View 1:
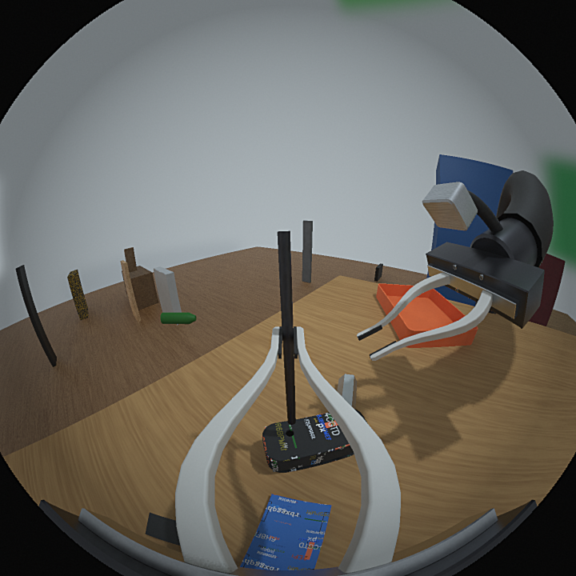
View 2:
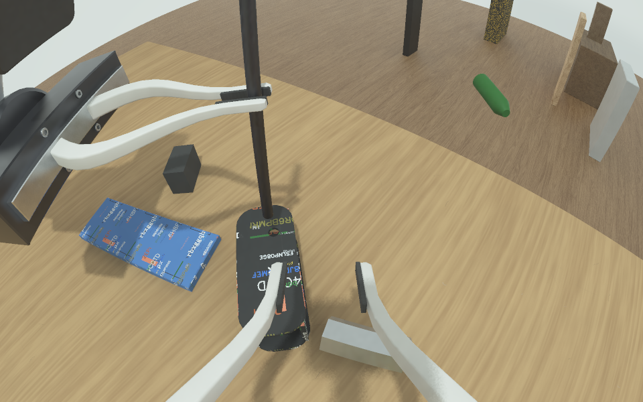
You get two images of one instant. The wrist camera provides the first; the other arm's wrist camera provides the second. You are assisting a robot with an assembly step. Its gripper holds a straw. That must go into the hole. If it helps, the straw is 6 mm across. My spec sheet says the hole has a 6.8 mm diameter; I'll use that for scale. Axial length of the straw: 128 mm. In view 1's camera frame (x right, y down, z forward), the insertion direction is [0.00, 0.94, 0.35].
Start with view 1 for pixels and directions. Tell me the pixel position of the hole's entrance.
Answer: (289, 433)
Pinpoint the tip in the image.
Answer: (291, 421)
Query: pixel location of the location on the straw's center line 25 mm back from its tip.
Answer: (290, 399)
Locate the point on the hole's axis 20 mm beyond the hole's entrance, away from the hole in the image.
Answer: (290, 420)
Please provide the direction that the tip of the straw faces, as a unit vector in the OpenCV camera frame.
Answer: [0.04, 0.96, 0.28]
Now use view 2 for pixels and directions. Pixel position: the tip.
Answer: (267, 214)
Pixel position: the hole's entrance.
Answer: (273, 232)
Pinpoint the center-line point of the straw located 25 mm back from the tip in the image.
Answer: (263, 183)
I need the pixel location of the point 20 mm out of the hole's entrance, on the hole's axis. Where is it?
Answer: (268, 211)
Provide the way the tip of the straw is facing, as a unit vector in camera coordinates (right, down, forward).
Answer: [-0.04, 0.67, 0.74]
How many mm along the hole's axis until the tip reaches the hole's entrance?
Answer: 18.5 mm
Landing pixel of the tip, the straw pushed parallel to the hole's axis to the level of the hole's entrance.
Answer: (273, 233)
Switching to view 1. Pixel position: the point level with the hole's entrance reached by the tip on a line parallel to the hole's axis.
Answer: (291, 433)
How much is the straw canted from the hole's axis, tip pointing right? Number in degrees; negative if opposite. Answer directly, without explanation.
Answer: 2
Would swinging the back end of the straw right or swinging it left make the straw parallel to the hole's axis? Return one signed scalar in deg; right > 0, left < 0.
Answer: 2
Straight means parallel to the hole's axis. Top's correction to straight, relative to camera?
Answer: 5° toward the camera.
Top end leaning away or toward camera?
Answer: away
